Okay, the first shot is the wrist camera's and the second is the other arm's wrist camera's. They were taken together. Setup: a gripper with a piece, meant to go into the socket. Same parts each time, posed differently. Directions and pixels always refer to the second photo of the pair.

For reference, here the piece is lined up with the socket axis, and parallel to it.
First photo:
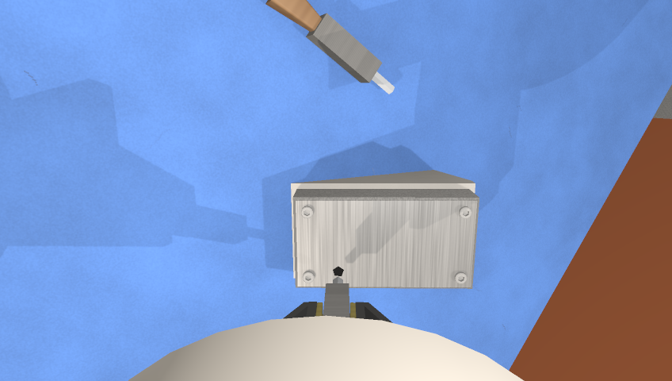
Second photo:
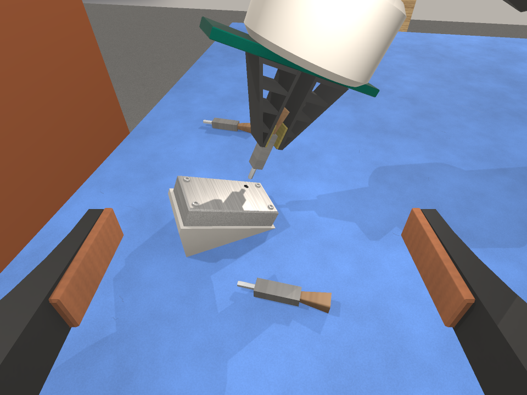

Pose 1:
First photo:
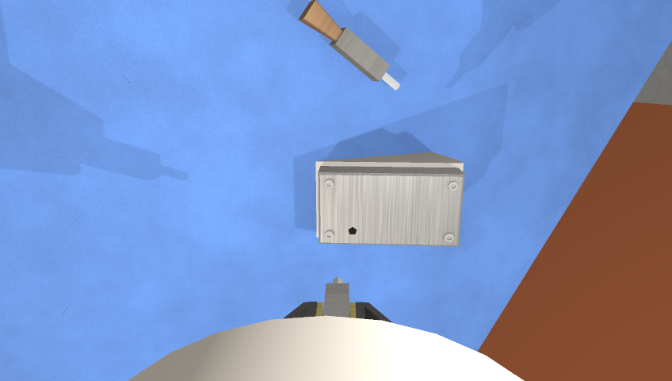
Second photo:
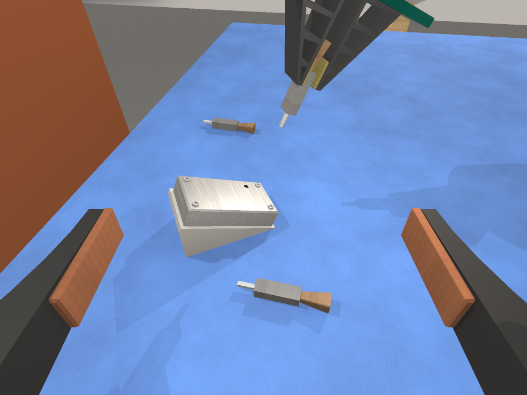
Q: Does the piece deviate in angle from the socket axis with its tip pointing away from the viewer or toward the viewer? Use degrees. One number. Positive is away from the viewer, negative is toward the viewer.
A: 3
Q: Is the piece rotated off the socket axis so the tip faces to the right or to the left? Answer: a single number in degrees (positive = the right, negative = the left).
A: 0
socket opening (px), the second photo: (246, 186)
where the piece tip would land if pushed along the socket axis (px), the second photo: (252, 188)
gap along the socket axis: 57.0 mm

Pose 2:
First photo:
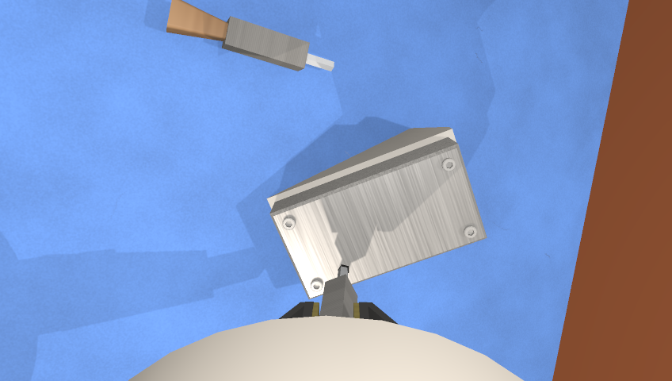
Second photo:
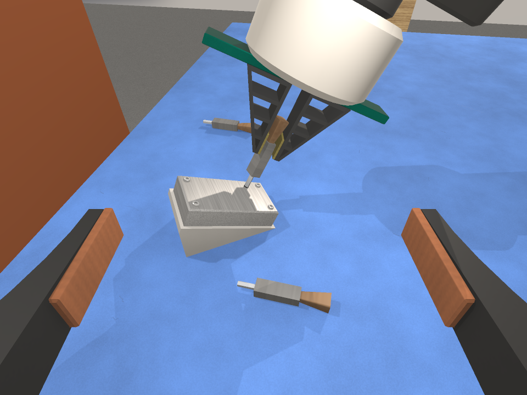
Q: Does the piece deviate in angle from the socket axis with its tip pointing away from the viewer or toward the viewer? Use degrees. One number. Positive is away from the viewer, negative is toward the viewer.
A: -6
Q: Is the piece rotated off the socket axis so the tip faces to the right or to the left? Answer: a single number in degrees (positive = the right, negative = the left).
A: -3
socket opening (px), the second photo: (246, 186)
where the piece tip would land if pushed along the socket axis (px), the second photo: (246, 186)
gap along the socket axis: 0.3 mm

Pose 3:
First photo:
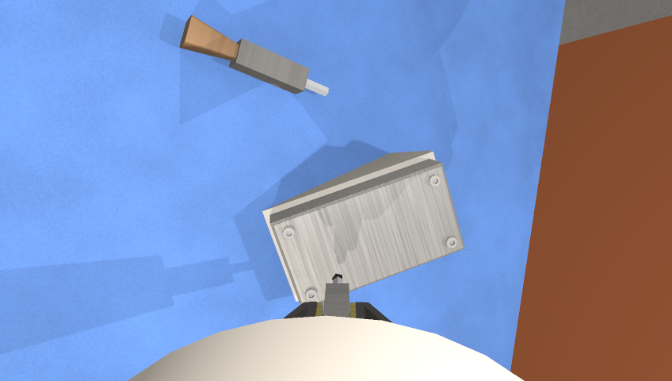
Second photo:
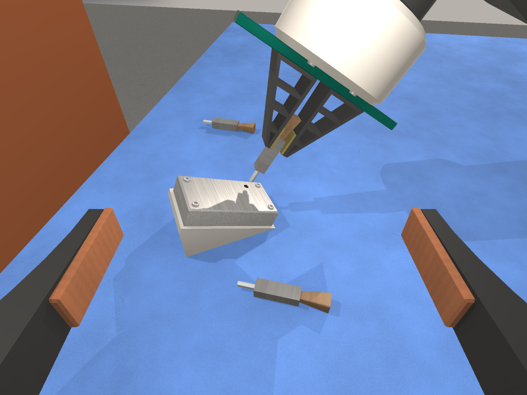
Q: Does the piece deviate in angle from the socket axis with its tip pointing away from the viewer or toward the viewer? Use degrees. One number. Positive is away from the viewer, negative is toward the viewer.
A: -6
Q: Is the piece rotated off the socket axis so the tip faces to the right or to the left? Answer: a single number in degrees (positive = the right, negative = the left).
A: -9
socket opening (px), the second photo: (246, 186)
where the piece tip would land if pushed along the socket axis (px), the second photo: (247, 188)
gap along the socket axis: 7.5 mm

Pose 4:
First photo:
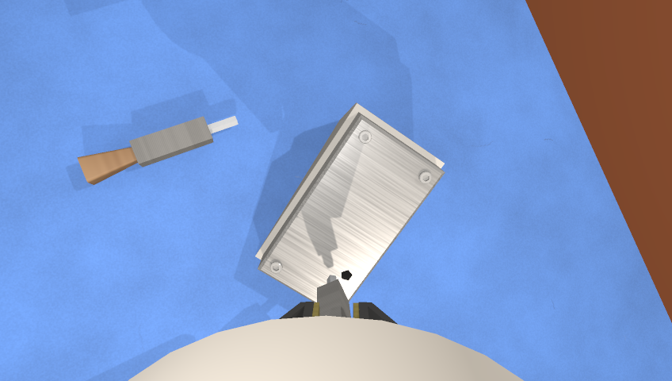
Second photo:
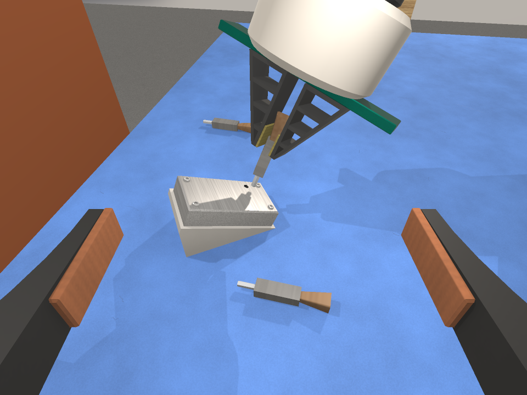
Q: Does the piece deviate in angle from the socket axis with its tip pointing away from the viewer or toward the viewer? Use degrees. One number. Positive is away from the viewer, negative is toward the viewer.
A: -1
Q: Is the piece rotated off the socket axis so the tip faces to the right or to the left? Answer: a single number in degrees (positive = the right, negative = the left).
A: 1
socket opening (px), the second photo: (246, 186)
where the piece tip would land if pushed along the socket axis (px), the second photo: (250, 190)
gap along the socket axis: 5.0 mm
